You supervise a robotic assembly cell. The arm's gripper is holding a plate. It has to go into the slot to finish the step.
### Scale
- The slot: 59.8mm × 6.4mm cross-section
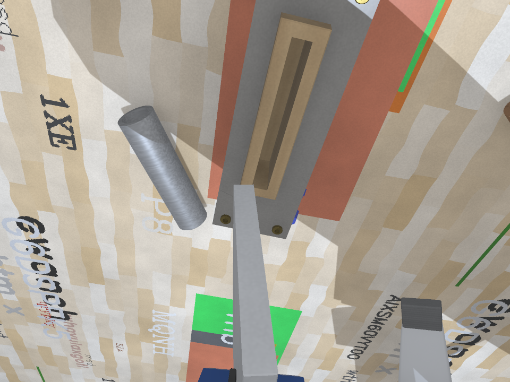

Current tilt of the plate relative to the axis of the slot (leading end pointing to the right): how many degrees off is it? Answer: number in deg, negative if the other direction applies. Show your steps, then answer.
Leading end at (241, 268)
30 mm back along its center line: (247, 363)
If it were straight, that would be at (228, 371)
The difference has a component of 18.5 px to the right
At about 4.37 px/mm, that's 18.5 / 4.37 = 4.2 mm
Its back end leans asin(4.2 / 30) = 8° that way, so its leading end points to the left
=> -8
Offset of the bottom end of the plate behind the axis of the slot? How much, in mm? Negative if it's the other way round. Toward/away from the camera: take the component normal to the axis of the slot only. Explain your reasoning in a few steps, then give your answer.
Leading end at (241, 268), slot at (277, 125)
Gap along the axis ≈ 46.9 mm
Pushed straight in, it lands at (254, 171)
Its miss has a component of 48.8 px away from the viewer
Scale that way ≈ 2.28 px/mm
Offset = 48.8 / 2.28 = 21.4 mm
=> 21.4
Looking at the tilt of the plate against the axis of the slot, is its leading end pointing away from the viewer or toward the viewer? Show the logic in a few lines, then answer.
If it were straight, the plate would be seen about 52° from end-on
It's seen about 45° from end-on
Its back end leans 52 - 45 = 7° toward the viewer, so its leading end points away from the viewer
=> Away
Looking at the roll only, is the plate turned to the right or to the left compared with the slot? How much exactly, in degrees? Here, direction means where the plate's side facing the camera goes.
Left, 10°
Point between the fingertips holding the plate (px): (252, 379)
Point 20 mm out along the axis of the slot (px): (275, 157)
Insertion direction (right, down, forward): [0.08, -0.65, 0.76]
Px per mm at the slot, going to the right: 2.9
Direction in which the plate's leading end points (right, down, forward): [-0.07, -0.56, 0.83]
